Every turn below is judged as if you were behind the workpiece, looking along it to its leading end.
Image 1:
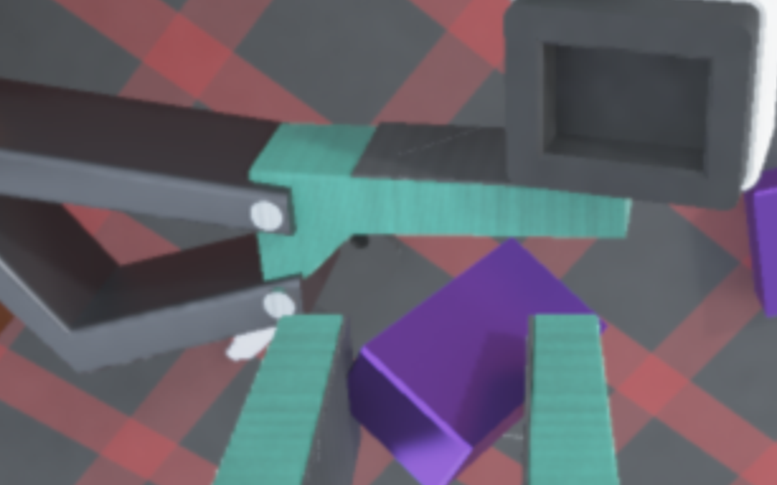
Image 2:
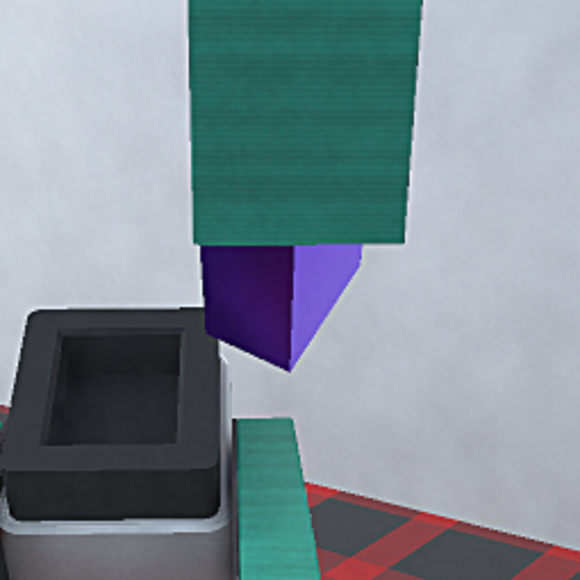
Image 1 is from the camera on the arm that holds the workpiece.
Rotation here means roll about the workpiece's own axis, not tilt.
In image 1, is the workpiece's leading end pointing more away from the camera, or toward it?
away
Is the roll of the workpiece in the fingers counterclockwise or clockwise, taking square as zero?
clockwise
